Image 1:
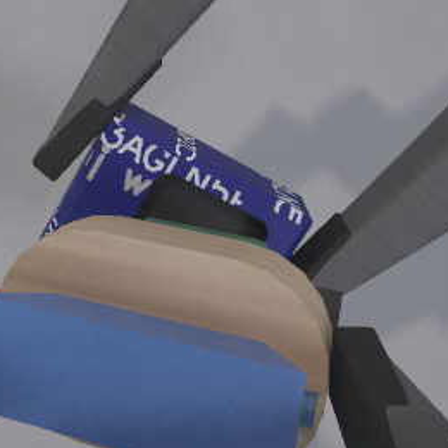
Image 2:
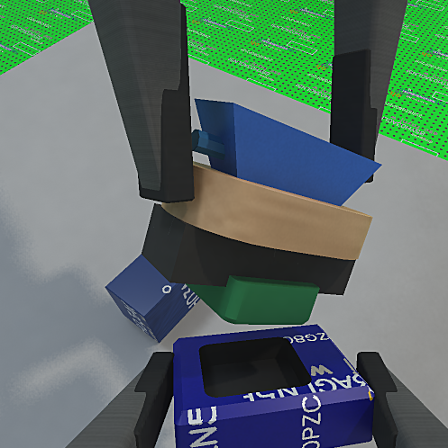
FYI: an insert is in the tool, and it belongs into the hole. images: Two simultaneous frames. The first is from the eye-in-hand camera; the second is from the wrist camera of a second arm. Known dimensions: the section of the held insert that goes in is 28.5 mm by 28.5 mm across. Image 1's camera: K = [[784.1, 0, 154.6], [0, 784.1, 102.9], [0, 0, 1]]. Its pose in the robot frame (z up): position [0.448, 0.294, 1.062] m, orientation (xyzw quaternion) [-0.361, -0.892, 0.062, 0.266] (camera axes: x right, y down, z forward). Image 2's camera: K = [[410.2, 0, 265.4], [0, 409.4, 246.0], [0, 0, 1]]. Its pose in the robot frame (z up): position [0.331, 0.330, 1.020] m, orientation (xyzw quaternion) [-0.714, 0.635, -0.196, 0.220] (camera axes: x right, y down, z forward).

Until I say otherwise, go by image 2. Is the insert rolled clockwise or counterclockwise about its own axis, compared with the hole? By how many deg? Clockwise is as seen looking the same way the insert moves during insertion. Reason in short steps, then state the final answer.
Across its tip, its midline runs from (202, 300) to (279, 304)
Matched to the hole, that would run from (197, 292) to (287, 311)
So it's rolled about 23° counterclockwise
=> counterclockwise, 23°
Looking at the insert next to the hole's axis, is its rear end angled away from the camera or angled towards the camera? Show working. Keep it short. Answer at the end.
If it were straight, the insert would be seen about 68° from end-on
It's seen about 71° from end-on
Its rear end leans 71 - 68 = 3° away from the camera, so its tip points towards the camera
=> away
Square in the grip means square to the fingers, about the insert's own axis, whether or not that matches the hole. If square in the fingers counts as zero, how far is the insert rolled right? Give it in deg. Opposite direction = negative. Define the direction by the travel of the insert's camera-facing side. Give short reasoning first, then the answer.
Across its tip, its midline runs from (202, 300) to (279, 304)
Square in the fingers, that would run from (205, 302) to (276, 301)
So it's rolled about 6° left
=> -6
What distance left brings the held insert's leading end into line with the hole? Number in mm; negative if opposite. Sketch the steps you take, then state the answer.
Tip at (243, 302), hole at (251, 363)
Gap along the axis ≈ 19.3 mm
Pushed straight in, it lands at (244, 363)
Its miss has a component of 6.6 px left
Scale that way ≈ 3.39 px/mm
Offset = 6.6 / 3.39 = 1.9 mm
=> -1.9
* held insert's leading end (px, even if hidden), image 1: (196, 293)
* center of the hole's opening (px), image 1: (186, 249)
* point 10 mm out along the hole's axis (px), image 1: (187, 268)
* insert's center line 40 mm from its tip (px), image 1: (140, 369)
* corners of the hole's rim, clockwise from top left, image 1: (163, 166), (274, 227), (209, 327), (100, 270)
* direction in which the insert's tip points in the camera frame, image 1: [0.27, -0.07, 0.96]
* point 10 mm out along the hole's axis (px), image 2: (251, 332)
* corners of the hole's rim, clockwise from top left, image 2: (198, 345), (286, 336), (315, 384), (205, 399)
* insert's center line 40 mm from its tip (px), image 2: (286, 165)
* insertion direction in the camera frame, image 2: [0.00, 0.97, 0.24]
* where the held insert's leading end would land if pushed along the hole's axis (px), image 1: (193, 254)
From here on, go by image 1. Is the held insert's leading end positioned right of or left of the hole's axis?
right
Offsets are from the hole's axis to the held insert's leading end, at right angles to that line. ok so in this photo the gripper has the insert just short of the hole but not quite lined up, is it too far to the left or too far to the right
too far to the right
